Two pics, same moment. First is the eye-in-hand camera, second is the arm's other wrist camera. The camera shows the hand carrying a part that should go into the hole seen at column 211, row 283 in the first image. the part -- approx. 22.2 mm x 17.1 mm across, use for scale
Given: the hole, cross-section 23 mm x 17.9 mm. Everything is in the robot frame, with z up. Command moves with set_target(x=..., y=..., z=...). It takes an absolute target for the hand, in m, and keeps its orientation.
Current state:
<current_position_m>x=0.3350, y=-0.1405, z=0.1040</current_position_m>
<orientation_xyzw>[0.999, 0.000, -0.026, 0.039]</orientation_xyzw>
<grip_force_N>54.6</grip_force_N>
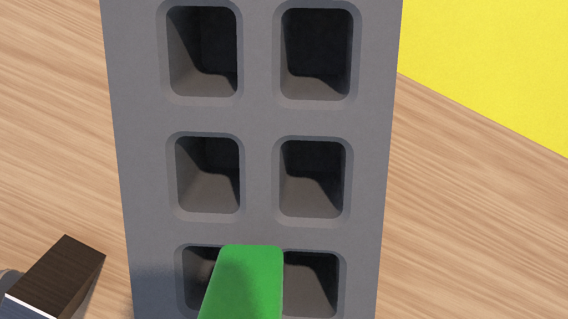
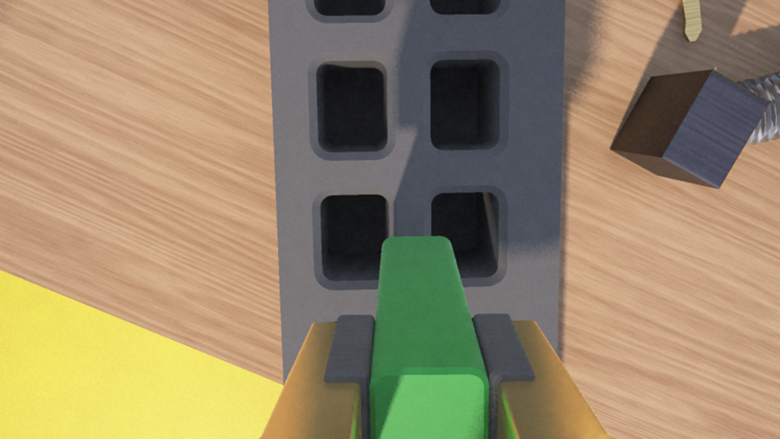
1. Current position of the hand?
x=0.3350, y=-0.1405, z=0.1040

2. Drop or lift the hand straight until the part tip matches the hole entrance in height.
set_target(x=0.3350, y=-0.1405, z=0.0943)

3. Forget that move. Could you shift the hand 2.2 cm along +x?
set_target(x=0.3570, y=-0.1405, z=0.1040)
